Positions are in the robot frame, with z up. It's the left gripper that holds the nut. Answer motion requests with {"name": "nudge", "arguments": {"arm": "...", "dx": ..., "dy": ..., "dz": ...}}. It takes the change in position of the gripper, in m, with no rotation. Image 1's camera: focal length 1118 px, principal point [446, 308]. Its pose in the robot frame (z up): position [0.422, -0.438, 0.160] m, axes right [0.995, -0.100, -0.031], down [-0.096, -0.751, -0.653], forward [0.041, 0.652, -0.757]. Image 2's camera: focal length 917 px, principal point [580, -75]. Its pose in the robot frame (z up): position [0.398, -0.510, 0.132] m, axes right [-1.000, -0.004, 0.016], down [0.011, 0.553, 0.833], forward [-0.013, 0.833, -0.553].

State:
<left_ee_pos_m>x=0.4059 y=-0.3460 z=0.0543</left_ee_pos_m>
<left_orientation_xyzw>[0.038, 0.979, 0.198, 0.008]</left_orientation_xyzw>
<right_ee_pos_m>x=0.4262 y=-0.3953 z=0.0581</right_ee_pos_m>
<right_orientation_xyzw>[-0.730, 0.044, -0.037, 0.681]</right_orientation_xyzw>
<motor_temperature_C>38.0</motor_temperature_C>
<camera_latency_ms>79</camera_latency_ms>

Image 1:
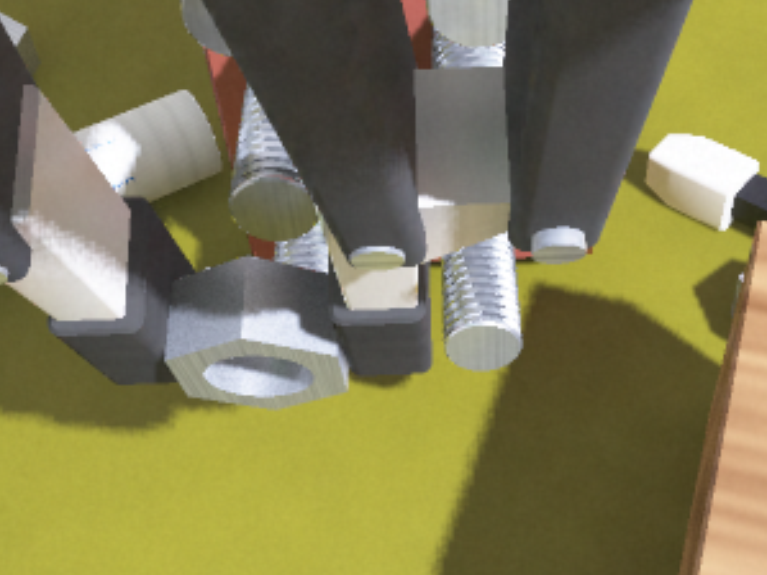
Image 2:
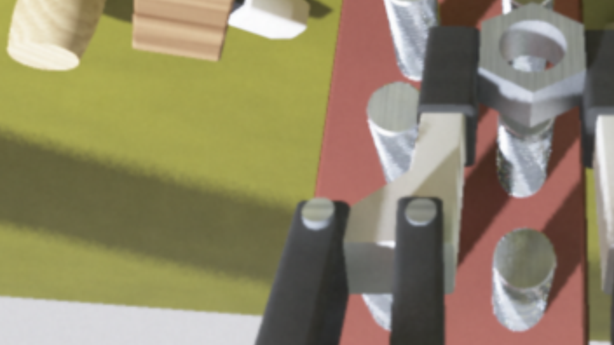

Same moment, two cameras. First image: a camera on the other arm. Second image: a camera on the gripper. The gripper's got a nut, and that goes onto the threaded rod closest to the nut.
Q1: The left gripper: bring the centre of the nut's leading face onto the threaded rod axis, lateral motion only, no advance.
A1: {"name": "nudge", "arguments": {"arm": "left", "dx": 0.0000, "dy": 0.0000, "dz": -0.0002}}
